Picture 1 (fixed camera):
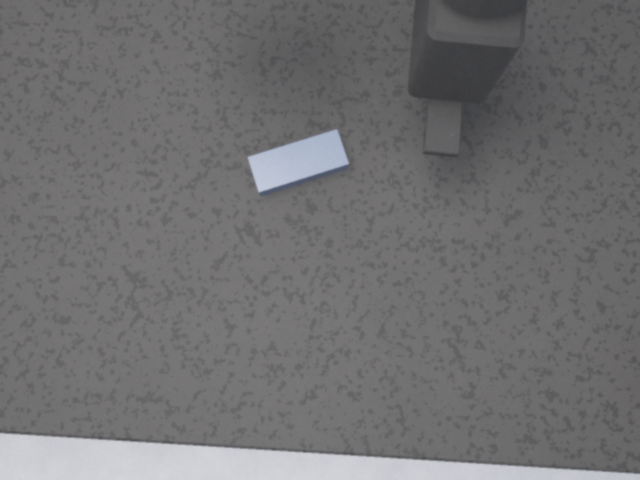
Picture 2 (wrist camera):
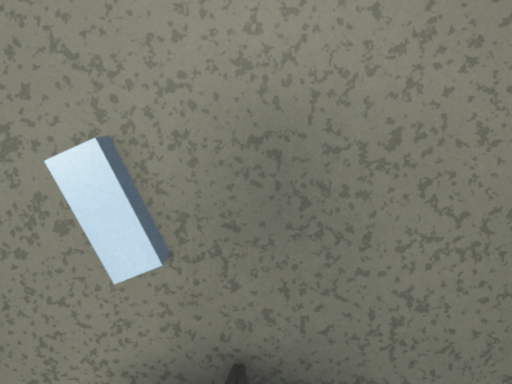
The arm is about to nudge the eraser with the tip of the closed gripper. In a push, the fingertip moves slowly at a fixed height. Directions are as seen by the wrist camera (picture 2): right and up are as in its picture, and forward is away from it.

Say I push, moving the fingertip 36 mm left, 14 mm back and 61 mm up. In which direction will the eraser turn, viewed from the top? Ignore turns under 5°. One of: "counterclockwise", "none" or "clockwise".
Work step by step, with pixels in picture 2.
The push goes from (238, 368) to (143, 229).
In picture 2, it goes mostly up.
The center of mass is at (111, 210).
The push's line passes right of the center of mass.
Pushing up, right of the center of mass, turns it counterclockwise.
Answer: counterclockwise

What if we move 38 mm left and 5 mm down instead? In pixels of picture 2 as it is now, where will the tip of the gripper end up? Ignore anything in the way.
(149, 379)
